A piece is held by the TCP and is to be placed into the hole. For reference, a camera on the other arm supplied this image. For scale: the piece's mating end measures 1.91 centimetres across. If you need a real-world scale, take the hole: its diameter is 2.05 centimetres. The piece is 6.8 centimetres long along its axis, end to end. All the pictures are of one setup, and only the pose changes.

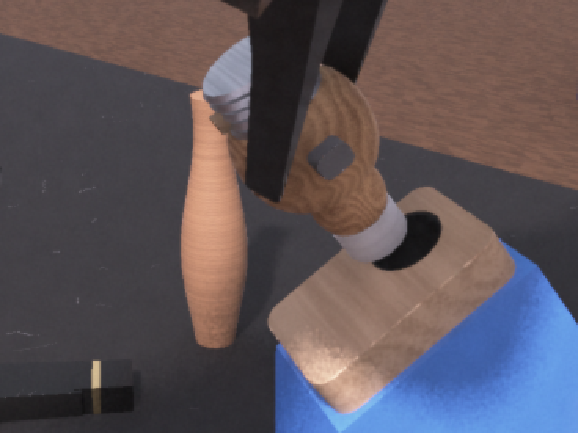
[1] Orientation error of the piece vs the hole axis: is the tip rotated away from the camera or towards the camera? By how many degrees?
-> 0°
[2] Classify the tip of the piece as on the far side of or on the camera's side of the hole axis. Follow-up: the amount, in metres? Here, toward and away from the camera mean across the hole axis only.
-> Far side, 0.008 m
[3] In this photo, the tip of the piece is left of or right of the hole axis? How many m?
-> Left, 0.006 m
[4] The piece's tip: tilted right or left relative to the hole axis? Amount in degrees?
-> 0°
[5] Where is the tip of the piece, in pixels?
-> (378, 237)

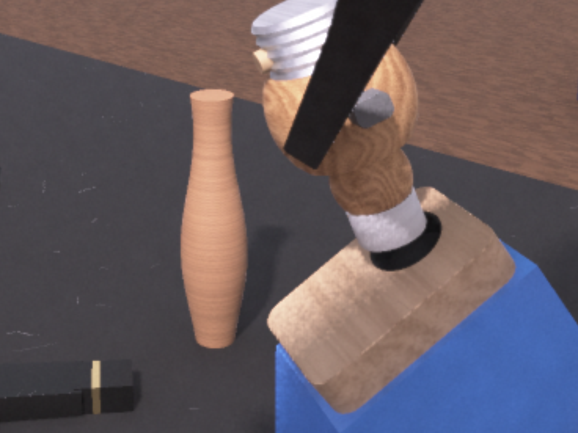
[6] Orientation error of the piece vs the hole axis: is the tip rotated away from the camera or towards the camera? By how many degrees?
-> Towards, 10°
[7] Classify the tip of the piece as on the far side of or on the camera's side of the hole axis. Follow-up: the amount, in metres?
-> Camera's side, 0.002 m
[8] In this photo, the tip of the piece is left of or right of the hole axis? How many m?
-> Left, 0.001 m
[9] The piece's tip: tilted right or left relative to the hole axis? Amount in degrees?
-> Left, 13°
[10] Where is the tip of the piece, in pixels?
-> (393, 233)

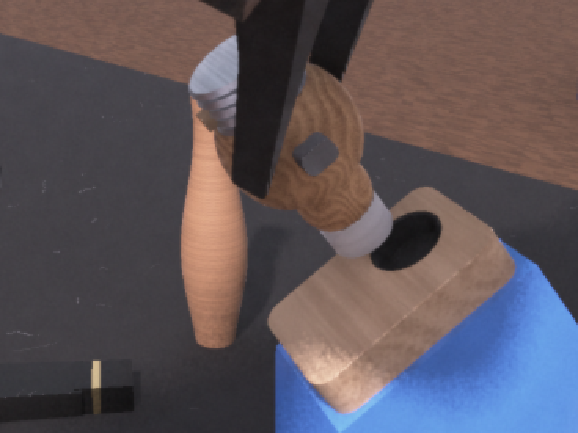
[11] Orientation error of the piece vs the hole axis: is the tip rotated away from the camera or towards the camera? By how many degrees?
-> 0°
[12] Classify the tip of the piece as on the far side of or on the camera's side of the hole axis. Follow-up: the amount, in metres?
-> Far side, 0.012 m
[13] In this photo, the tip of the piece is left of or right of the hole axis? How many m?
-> Left, 0.008 m
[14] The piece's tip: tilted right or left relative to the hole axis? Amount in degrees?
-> 0°
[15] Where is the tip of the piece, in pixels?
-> (364, 233)

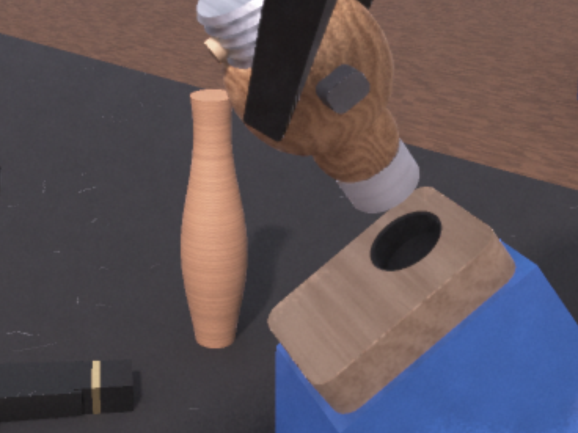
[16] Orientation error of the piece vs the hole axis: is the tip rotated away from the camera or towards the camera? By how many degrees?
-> Away, 2°
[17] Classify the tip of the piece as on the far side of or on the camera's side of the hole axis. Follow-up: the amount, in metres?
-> Camera's side, 0.011 m
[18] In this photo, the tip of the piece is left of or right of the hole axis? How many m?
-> Right, 0.004 m
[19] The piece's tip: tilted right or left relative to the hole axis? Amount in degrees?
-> Left, 2°
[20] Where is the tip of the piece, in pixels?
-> (386, 186)

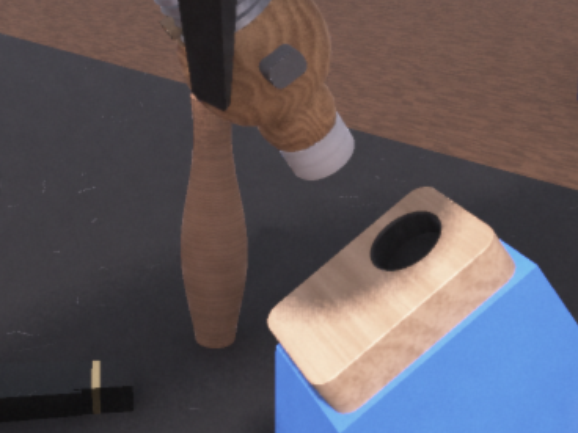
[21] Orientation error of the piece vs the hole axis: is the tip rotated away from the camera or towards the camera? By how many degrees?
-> Away, 4°
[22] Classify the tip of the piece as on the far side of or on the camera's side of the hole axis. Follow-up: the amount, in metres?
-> Far side, 0.016 m
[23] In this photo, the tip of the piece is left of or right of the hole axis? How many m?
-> Left, 0.004 m
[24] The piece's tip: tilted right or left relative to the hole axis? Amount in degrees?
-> Left, 3°
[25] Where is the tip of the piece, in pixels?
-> (324, 156)

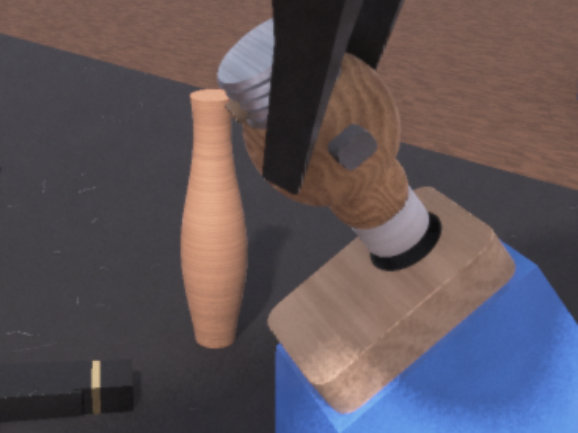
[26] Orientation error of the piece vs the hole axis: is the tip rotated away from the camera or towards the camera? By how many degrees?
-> 0°
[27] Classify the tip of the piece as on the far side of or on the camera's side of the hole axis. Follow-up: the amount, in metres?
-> 0.000 m
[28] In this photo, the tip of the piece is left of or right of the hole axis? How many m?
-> 0.000 m
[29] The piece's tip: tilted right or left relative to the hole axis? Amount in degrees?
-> 0°
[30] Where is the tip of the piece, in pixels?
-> (398, 231)

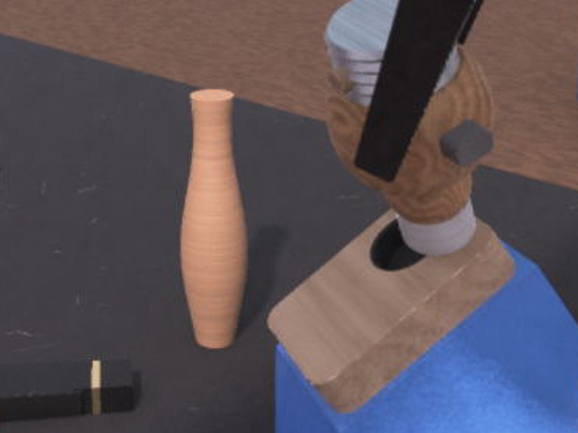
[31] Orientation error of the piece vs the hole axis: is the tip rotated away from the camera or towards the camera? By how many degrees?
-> Away, 10°
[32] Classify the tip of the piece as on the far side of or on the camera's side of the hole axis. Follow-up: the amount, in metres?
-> Camera's side, 0.009 m
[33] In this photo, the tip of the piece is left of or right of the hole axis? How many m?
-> Right, 0.009 m
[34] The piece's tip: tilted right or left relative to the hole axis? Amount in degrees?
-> Left, 15°
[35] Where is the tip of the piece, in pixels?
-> (438, 230)
